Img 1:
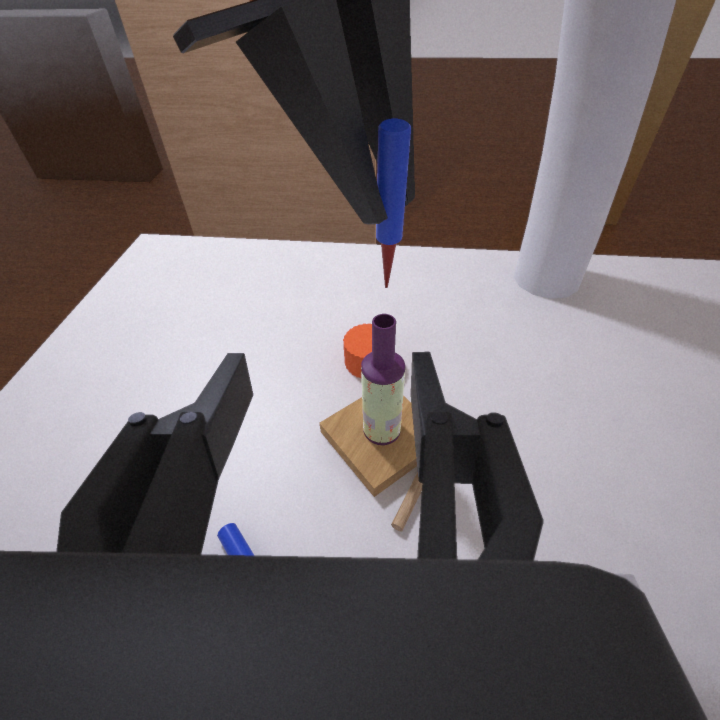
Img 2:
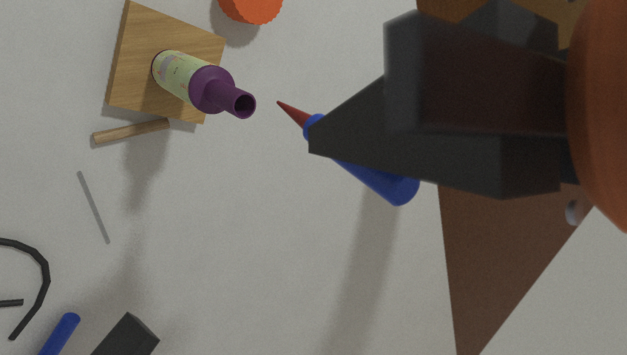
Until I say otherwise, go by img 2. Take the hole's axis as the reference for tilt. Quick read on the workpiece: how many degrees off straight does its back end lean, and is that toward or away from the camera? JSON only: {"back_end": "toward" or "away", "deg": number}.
{"back_end": "toward", "deg": 3}
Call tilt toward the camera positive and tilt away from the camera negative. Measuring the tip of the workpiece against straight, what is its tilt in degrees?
-3°
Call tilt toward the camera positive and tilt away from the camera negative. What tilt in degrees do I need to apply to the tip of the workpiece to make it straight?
+3°
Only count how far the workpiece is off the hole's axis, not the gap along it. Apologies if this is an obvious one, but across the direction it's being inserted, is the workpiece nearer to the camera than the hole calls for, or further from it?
further
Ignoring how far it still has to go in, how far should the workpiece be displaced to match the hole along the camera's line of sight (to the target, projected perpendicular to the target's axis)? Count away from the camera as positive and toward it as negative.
-7.0 mm
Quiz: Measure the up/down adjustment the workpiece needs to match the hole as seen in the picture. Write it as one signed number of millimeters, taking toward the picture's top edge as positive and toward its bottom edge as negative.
-9.3 mm
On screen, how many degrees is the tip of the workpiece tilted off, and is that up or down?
6°, up
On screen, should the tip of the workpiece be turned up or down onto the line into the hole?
down
